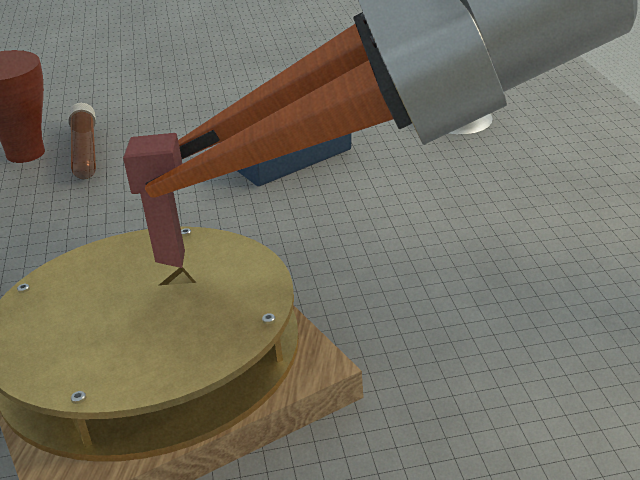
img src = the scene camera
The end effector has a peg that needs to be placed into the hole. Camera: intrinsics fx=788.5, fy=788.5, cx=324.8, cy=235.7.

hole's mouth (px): (178,277)
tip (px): (174,261)
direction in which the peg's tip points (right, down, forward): [0.07, 0.86, 0.51]
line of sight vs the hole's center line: 58 degrees
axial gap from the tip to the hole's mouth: 10.7 mm
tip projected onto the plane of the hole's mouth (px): (178,278)
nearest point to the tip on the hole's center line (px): (175,260)
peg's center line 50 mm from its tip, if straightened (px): (155,170)
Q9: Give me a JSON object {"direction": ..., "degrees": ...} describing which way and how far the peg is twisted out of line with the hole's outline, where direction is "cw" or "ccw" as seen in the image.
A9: {"direction": "cw", "degrees": 27}
